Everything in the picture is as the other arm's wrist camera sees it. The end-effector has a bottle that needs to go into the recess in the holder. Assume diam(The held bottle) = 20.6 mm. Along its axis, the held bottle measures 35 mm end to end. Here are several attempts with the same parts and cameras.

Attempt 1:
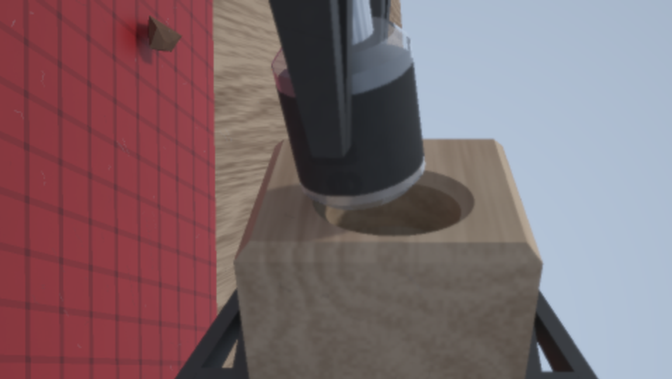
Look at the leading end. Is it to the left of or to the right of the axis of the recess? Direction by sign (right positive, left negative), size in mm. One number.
-4.8
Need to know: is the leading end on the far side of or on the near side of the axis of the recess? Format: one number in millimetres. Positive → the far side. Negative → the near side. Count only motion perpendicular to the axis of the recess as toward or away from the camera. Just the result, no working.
0.9
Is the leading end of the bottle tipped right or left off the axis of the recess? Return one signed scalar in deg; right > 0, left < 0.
9
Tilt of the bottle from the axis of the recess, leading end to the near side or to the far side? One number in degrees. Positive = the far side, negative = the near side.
5
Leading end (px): (364, 183)
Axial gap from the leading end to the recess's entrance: 2.3 mm

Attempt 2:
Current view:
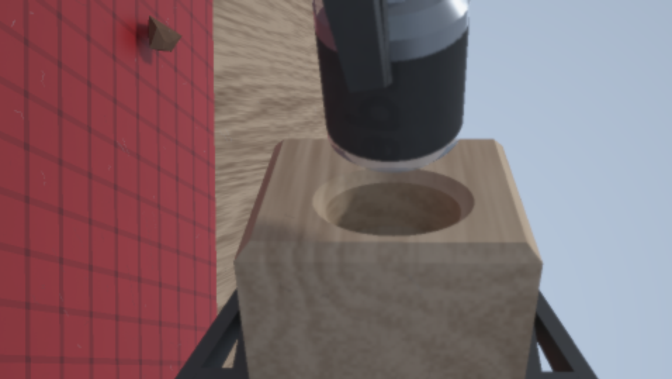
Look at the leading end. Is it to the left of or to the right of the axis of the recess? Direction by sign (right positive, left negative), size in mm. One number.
0.1
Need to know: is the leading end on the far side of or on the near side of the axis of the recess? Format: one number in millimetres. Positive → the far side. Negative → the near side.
-2.2
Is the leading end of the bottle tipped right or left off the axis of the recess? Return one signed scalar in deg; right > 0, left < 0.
2
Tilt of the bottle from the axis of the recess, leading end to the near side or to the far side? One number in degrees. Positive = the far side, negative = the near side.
16
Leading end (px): (394, 138)
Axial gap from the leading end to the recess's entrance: 11.0 mm
